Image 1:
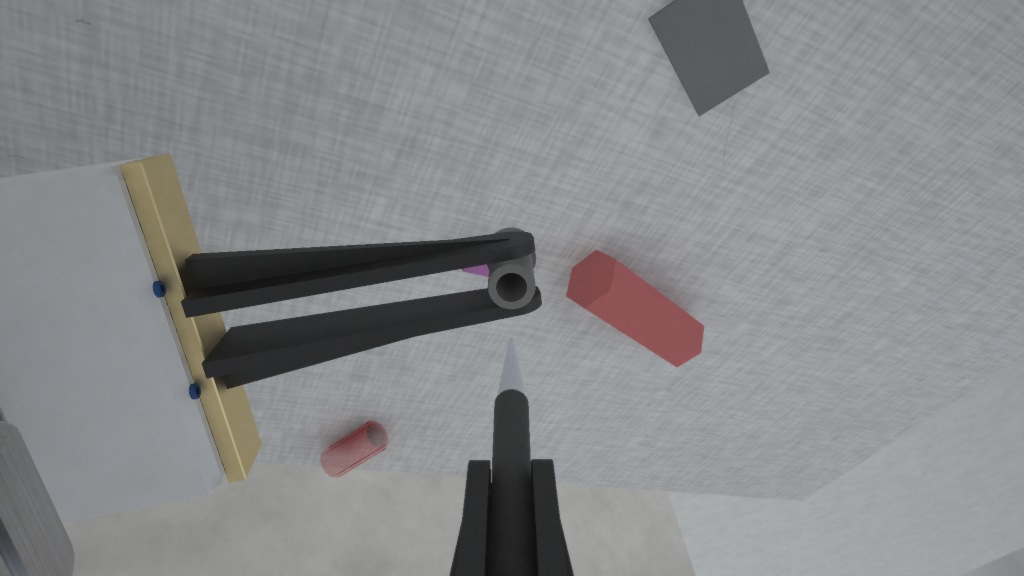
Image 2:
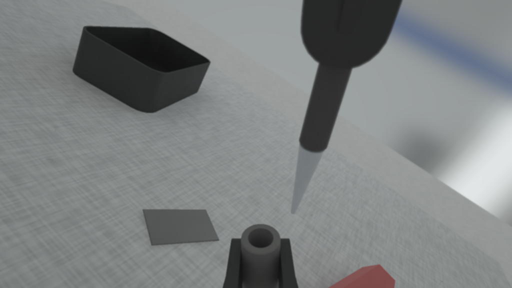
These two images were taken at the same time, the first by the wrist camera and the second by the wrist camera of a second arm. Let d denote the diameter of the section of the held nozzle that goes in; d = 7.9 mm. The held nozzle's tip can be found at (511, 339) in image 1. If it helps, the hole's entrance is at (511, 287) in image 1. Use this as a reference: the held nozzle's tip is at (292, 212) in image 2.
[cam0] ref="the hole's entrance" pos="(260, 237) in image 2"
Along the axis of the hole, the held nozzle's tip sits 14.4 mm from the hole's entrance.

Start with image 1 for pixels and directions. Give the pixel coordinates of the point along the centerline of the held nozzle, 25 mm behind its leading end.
(511, 393)
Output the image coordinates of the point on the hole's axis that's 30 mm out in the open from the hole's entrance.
(512, 326)
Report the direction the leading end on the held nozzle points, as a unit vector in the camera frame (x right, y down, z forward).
[-0.01, -0.47, 0.88]
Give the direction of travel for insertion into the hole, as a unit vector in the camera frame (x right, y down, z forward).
[-0.02, -0.34, 0.94]
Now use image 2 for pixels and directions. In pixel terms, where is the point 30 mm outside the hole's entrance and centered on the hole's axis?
(261, 173)
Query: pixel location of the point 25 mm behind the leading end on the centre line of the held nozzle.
(309, 154)
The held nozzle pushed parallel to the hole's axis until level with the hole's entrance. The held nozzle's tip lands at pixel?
(290, 241)
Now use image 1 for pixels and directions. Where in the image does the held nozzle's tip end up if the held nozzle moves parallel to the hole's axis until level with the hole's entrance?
(511, 320)
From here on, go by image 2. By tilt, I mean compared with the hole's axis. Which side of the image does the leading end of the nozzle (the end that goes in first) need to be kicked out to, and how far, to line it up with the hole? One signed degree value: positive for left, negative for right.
-9°
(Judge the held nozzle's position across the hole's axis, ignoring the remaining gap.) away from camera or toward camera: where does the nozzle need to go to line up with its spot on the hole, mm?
away from camera, 0.7 mm
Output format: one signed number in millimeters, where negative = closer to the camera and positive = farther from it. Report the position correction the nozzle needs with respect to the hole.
0.7
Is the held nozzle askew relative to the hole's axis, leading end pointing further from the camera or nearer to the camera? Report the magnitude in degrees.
1 degree further
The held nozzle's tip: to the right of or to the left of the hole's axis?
Right
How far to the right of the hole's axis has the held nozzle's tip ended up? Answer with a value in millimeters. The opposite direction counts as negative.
+11.3
